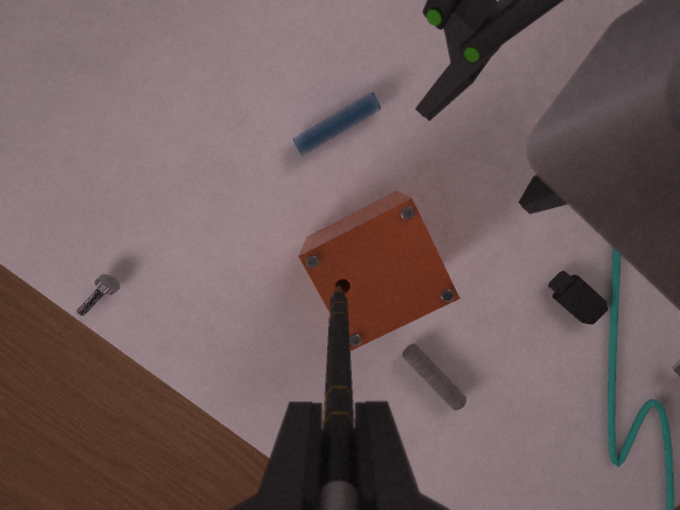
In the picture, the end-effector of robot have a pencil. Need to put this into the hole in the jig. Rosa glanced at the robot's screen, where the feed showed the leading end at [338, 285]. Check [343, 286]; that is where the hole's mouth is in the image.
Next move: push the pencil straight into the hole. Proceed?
Not yet. Tilt the pencil's rear end 2 deg toward the viewer, pivoting on its leading end. Shift the pencil 2.1 mm to the right and 9.5 mm away from the viewer. Then guide it straight in.
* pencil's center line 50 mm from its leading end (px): [338, 334]
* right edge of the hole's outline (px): [350, 286]
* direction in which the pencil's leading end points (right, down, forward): [0.00, -0.26, 0.97]
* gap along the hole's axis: 28.8 mm
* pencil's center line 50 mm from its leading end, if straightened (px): [339, 328]
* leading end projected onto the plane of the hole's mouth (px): [338, 269]
